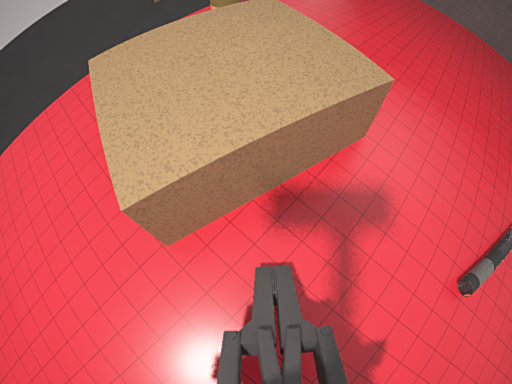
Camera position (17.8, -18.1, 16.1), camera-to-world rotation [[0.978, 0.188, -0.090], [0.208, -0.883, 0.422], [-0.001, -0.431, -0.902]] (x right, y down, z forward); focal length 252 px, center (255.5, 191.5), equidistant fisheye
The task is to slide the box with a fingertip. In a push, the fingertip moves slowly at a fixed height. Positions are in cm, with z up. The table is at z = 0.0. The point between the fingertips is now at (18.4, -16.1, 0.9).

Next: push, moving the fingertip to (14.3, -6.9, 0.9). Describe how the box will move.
It slides along with almost no turn.

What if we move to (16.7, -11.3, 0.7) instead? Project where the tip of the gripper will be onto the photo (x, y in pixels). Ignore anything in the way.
(260, 197)
